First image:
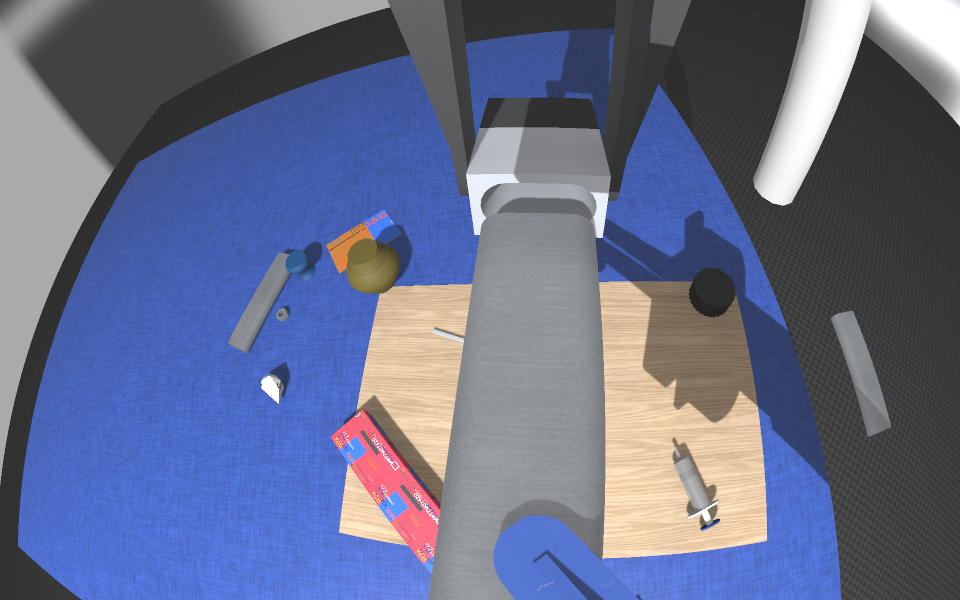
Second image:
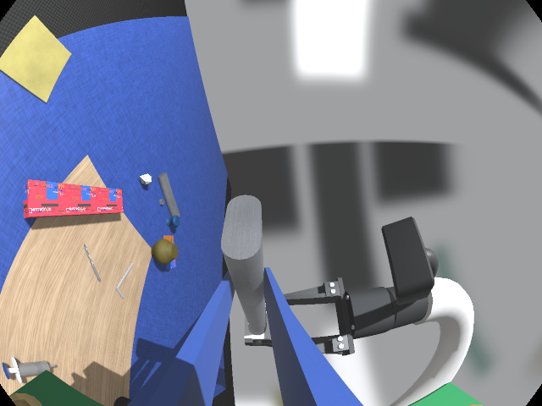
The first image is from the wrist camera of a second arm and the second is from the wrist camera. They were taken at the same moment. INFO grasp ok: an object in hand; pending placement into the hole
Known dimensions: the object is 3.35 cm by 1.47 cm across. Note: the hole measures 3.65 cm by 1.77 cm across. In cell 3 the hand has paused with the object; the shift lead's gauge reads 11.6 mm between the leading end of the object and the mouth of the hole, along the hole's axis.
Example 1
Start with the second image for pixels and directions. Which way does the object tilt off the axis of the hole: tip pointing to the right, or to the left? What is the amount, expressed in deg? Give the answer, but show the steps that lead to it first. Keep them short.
Tip at (257,314)
50 mm back along its center line: (254,297)
If it were straight, that would be at (260,297)
The difference has a component of 6.4 px to the left
At about 1.4 px/mm, that's 6.4 / 1.4 = 4.6 mm
Its rear end leans asin(4.6 / 50) = 5° that way, so its tip points to the right
=> right, 5 degrees

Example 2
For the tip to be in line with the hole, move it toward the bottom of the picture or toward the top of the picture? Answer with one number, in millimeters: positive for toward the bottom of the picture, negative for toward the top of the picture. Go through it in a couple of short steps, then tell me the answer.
Tip at (257,314), hole at (257,318)
Gap along the axis ≈ 11.6 mm
Pushed straight in, it lands at (257,317)
Its miss has a component of 0.0 px toward the top of the picture
Scale that way ≈ 0.94 px/mm
Offset = 0.0 / 0.94 = 0.0 mm
=> 0.0
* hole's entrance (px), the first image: (538,206)
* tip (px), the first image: (537,231)
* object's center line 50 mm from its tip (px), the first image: (530,393)
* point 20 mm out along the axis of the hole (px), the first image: (537,249)
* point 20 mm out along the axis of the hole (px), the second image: (258,312)
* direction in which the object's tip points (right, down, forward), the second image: [-0.01, 0.73, 0.68]
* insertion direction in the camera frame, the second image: [-0.10, 0.73, 0.67]
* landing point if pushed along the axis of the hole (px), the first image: (538,207)

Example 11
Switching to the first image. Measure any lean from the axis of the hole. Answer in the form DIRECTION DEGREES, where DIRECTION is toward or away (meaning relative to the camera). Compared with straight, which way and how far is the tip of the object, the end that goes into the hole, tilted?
toward 5

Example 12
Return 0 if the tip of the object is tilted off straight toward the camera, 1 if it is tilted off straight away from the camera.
0
